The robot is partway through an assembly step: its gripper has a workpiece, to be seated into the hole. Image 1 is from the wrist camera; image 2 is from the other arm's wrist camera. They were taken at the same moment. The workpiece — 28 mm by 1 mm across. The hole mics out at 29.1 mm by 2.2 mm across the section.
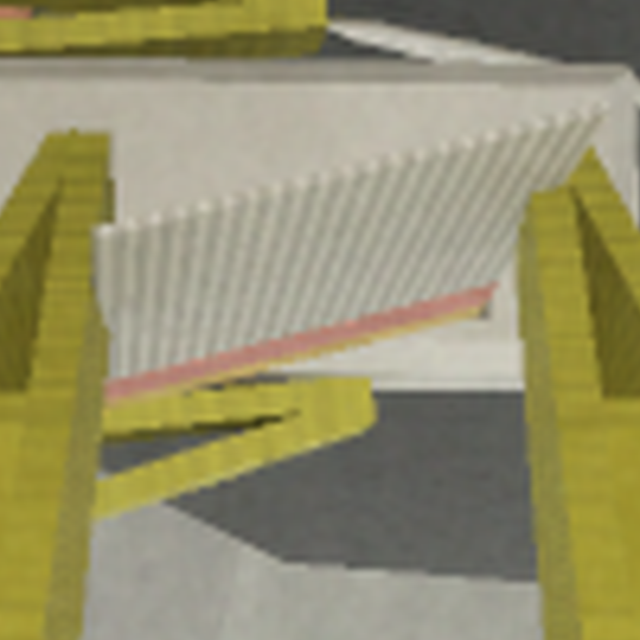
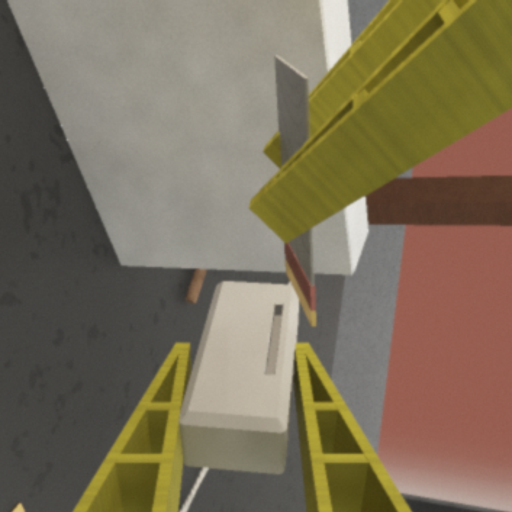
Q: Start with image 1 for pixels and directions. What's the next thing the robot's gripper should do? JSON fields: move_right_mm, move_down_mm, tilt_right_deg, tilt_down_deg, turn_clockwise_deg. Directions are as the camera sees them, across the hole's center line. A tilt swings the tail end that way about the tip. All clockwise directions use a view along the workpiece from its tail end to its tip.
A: {"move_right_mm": 0.4, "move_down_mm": -5.8, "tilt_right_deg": -5, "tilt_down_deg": 5, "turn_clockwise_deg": 16}
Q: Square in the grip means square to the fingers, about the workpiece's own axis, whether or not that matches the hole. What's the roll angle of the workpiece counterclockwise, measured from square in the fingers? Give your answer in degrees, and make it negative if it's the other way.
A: 16
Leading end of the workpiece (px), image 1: (287, 357)
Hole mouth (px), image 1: (294, 299)
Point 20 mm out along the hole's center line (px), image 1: (293, 262)
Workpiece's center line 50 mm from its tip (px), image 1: (354, 173)
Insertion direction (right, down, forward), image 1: [-0.01, 0.14, 0.99]
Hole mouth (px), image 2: (274, 336)
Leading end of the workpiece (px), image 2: (299, 296)
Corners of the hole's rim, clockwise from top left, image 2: (274, 303), (282, 303), (273, 374), (264, 373)
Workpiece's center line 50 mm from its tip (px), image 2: (289, 70)
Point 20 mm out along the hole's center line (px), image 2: (276, 268)
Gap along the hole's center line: 12.8 mm
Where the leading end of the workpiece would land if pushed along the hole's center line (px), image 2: (297, 338)
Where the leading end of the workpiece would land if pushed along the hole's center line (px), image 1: (289, 375)
